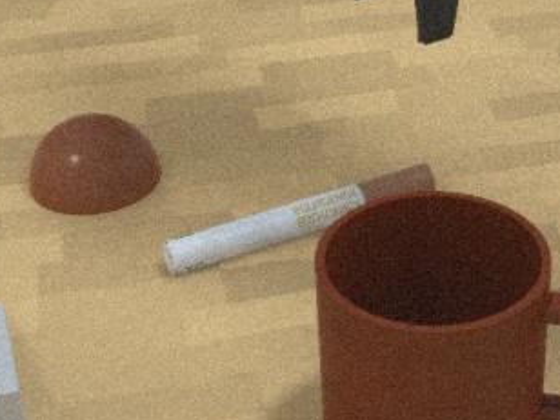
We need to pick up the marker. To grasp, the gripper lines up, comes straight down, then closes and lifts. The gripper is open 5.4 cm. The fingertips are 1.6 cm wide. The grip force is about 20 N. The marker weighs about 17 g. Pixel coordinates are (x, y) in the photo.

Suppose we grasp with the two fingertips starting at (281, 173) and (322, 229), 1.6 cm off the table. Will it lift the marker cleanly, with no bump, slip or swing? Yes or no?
No
